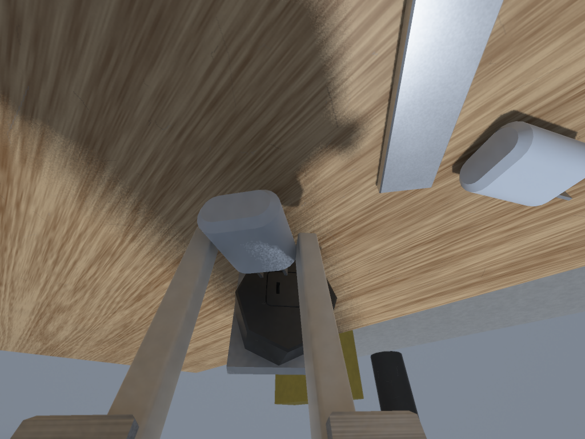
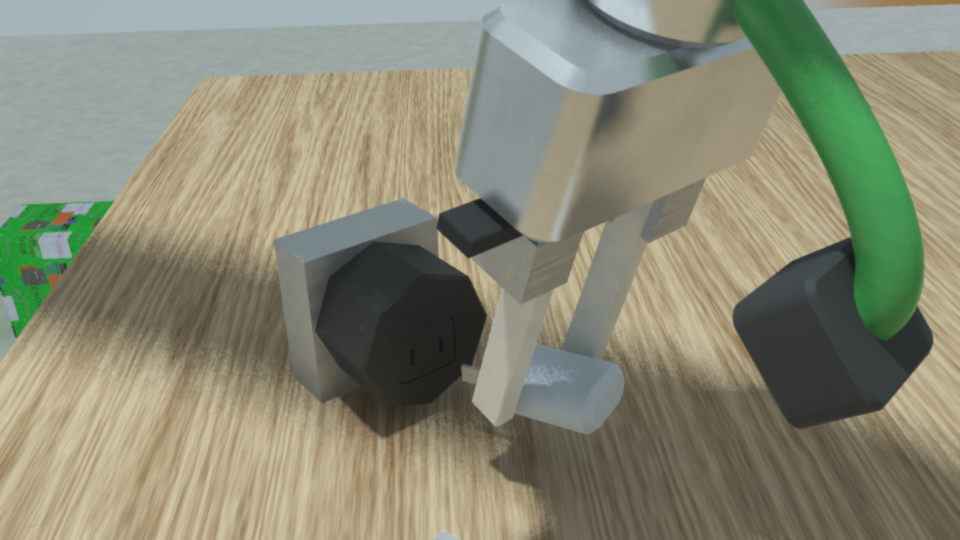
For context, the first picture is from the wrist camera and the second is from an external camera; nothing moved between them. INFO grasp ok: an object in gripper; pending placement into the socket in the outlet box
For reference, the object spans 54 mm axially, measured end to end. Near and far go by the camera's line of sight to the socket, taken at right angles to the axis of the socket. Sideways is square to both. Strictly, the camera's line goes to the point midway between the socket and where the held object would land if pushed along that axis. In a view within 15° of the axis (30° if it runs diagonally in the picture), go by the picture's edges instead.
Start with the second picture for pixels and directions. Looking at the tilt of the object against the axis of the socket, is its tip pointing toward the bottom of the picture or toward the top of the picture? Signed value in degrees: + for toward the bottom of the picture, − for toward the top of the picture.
18
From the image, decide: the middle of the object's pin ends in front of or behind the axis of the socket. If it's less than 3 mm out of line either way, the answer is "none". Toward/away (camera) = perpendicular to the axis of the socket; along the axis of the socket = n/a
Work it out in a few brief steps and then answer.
The second picture: tip at [471, 363], socket at [427, 350]
The first picture: tip at [274, 271], socket at [289, 288]
Let g be the gap along the axis, d the offset away from the second picture's camera, and s the offset downward in the second picture
s ≈ -6.0 mm
In the second picture it looks 15.6 mm out along the axis: 0.72 g + 0.7 d + 0.01 s = 15.6
In the first picture it looks -10.4 mm across the axis (right is positive): -0.87 d + 0.5 s = -10.4
Solving: g = 13.5 mm, d = 8.5 mm
So: Behind
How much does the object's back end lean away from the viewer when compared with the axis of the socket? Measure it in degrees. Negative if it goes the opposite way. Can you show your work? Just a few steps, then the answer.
If it were straight, the object would be seen about 49° from end-on
It's seen about 61° from end-on
Its back end leans 61 - 49 = 12° away from the viewer, so its tip points toward the viewer
So: 12
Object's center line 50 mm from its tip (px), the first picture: [239, 213]
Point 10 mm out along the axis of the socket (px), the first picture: [292, 280]
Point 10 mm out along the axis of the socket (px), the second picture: [443, 363]
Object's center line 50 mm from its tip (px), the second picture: [597, 397]
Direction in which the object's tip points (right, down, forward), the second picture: [-0.85, -0.18, 0.49]
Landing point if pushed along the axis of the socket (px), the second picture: [449, 347]
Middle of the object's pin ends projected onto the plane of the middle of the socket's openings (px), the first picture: [271, 282]
